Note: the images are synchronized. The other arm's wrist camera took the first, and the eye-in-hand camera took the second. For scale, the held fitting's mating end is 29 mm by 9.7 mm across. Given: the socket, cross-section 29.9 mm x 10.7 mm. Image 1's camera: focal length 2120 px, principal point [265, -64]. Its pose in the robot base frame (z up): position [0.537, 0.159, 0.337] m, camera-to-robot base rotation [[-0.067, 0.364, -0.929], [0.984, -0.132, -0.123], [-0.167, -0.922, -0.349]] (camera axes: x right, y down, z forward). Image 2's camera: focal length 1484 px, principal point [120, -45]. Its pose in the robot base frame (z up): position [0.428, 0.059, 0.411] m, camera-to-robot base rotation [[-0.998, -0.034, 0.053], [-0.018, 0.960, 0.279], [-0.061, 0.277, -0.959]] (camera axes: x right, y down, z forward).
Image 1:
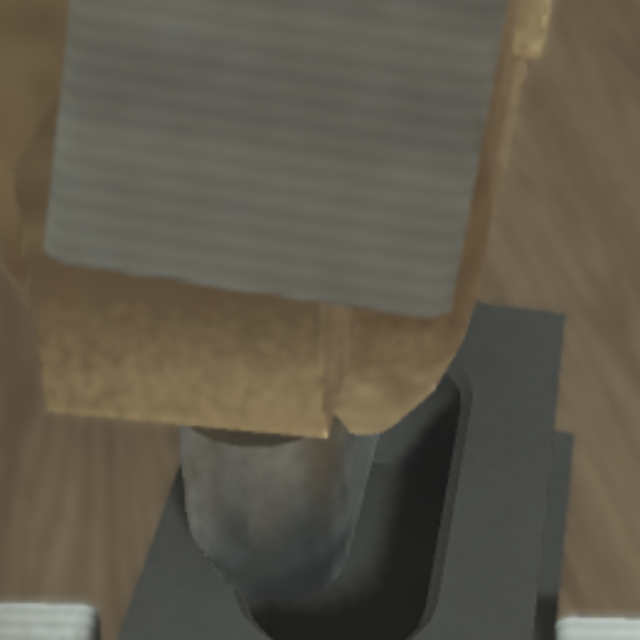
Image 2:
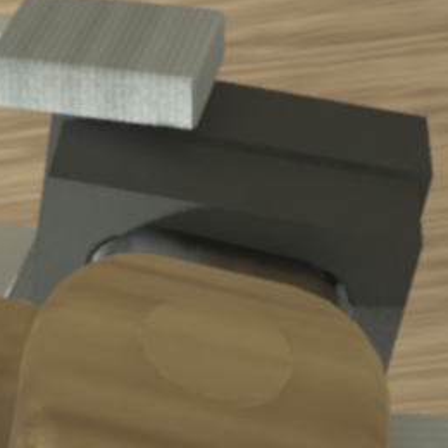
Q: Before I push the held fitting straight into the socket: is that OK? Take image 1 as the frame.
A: No. Swing the held fitting's rear end 5° right and 2° away from the camera, pivoting on its leading end. Shift the held fitting 3 mm right. Then slide it straight in.
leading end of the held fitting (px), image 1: [307, 460]
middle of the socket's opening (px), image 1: [360, 480]
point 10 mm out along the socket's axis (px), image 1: [367, 350]
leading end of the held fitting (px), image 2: [222, 272]
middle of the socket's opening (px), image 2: [217, 290]
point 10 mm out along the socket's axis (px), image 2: [211, 349]
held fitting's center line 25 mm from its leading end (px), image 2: [196, 417]
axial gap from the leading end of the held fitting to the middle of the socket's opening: 1 mm
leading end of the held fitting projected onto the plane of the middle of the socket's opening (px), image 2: [222, 266]
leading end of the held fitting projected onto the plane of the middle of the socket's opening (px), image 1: [306, 472]
